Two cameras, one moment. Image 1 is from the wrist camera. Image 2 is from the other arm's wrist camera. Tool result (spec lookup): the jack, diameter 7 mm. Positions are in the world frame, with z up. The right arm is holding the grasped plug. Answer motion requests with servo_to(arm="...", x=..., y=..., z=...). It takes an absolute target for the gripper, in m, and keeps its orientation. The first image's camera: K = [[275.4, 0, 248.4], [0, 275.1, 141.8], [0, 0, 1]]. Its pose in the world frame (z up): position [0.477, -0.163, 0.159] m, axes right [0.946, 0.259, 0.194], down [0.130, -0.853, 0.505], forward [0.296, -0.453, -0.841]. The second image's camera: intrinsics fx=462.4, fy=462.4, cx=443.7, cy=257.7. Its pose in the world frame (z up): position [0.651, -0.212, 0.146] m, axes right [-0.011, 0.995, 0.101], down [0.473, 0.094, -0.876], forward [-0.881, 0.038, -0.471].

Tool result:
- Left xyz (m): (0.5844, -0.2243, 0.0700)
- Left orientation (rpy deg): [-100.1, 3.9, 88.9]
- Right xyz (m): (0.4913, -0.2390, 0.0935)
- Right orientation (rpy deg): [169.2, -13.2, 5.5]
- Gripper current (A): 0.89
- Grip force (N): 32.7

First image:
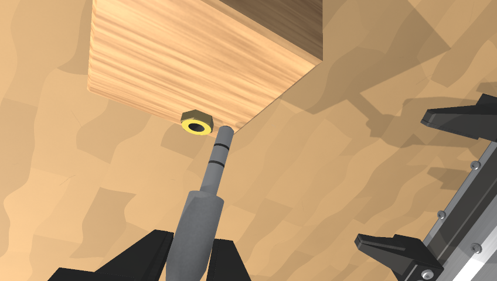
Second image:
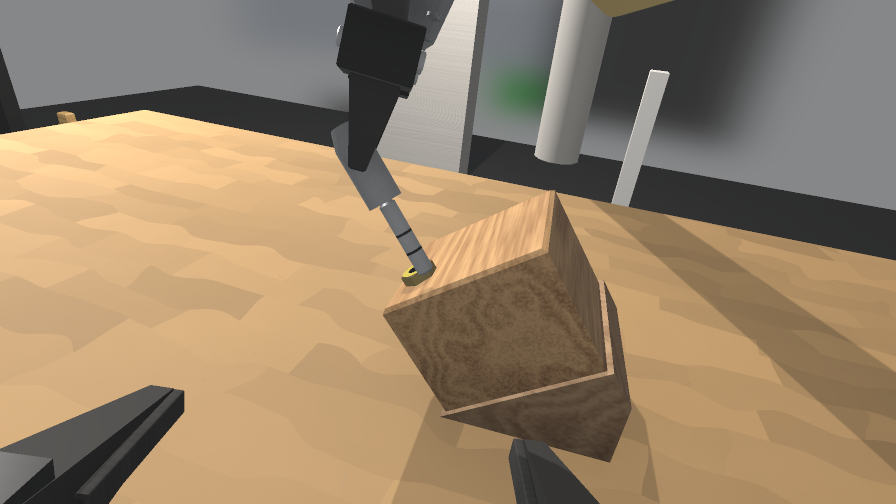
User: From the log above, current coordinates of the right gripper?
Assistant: (0.4913, -0.2390, 0.0935)
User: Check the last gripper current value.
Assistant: 0.89 A
